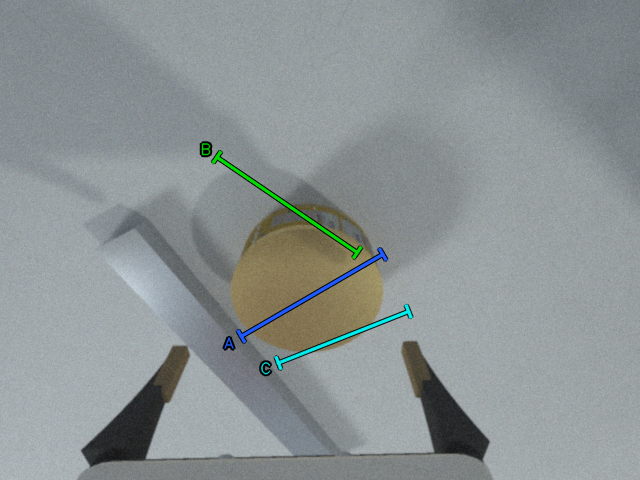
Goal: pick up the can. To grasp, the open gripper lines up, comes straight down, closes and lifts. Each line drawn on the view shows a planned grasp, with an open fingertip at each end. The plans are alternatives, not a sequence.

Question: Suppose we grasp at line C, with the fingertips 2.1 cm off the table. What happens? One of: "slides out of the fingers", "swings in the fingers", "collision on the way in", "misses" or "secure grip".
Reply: misses

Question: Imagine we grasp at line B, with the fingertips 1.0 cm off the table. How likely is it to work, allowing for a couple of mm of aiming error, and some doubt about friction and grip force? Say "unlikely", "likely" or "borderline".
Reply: unlikely
